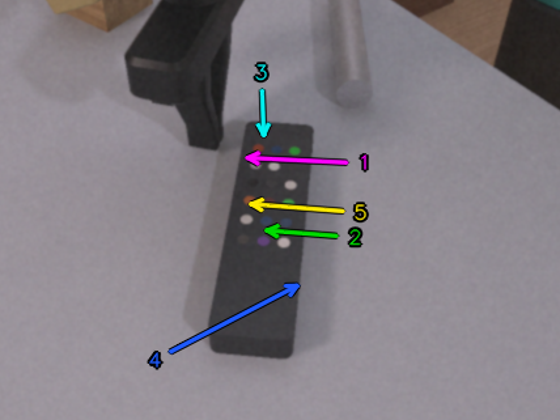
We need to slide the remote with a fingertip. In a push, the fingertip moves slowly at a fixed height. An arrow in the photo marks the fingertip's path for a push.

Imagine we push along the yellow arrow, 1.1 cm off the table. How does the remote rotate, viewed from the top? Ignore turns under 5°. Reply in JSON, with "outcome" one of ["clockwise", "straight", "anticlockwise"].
{"outcome": "anticlockwise"}

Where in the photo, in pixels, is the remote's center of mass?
[267, 226]

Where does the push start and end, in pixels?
From [342, 211] to [251, 204]
